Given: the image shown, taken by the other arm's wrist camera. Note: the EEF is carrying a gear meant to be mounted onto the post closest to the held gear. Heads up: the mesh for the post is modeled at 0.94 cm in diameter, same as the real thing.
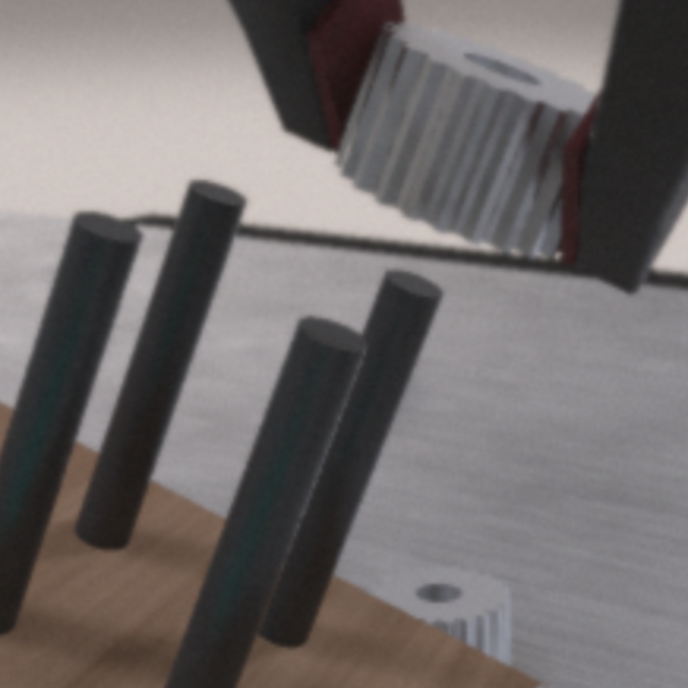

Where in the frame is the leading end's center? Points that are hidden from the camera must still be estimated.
[451, 202]
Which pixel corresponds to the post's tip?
[333, 333]
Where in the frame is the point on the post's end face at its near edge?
[327, 345]
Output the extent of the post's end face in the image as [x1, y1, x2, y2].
[297, 316, 367, 351]
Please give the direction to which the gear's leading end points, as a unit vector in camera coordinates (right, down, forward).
[-0.34, 0.90, 0.28]
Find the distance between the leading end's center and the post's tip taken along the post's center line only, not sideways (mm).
21.9 mm
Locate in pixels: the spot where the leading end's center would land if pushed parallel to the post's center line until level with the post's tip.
[389, 362]
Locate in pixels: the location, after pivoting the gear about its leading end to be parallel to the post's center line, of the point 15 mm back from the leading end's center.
[496, 87]
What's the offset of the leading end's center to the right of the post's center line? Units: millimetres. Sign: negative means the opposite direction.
+7.9
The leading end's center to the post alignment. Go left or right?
Left
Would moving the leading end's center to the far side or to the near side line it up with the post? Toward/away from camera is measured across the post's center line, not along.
Far side
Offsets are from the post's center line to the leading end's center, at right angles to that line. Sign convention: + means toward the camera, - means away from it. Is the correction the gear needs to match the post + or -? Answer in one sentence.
The correction is -.
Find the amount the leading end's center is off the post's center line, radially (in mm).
8.3 mm
